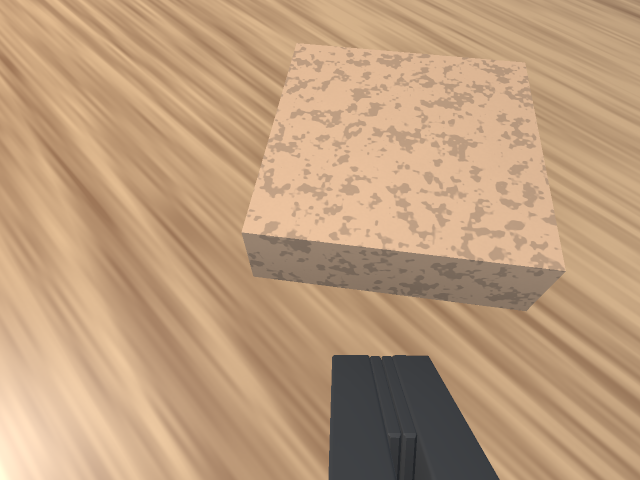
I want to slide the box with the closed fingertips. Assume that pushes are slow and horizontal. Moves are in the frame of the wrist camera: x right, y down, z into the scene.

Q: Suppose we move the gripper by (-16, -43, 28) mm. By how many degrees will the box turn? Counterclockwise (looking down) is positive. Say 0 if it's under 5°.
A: -17
